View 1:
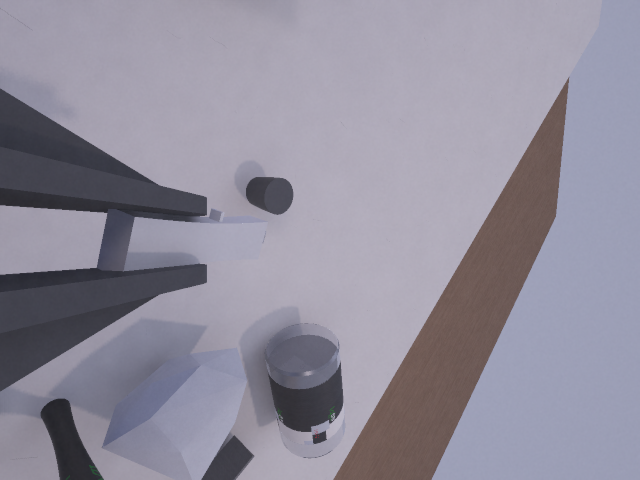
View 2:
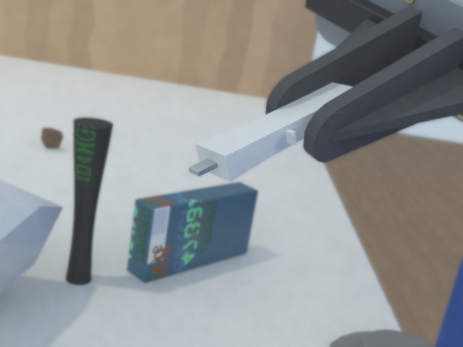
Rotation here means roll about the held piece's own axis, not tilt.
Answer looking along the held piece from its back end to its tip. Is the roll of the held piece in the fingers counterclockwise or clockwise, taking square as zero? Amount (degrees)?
clockwise, 18.2°

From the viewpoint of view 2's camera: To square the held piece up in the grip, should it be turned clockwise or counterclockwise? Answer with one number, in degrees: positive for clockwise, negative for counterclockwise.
+18.2

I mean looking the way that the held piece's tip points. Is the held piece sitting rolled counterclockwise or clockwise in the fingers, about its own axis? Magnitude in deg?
clockwise, 18.2°
